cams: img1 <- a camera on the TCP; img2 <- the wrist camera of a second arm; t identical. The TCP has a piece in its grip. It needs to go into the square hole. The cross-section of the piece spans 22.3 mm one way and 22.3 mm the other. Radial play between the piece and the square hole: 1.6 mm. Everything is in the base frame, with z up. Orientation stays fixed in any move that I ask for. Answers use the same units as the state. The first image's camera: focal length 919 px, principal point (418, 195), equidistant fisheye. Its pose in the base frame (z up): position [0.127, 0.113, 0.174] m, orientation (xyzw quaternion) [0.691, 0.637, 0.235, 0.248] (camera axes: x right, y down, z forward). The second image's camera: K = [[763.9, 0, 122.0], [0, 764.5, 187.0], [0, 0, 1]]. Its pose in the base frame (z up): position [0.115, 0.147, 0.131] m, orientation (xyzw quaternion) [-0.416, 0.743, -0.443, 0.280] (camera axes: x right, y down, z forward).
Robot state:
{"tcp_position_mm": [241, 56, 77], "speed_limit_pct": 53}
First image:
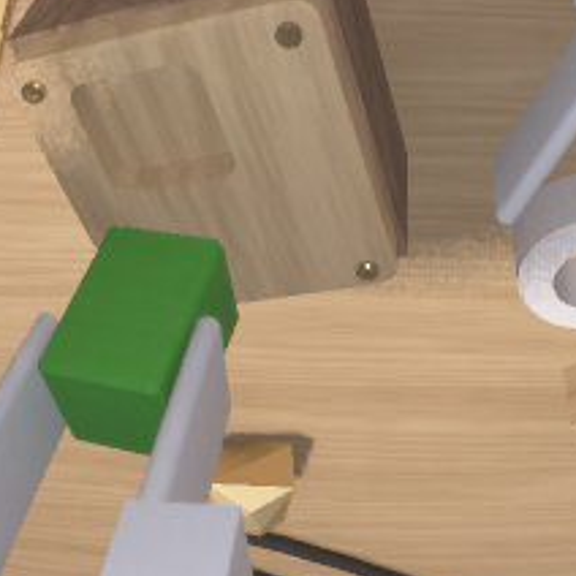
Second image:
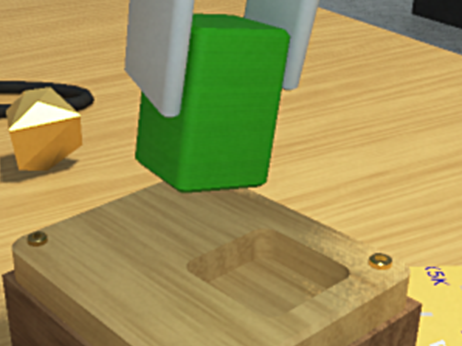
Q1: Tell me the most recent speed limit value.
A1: 53%
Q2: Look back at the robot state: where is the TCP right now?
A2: [241, 56, 77]
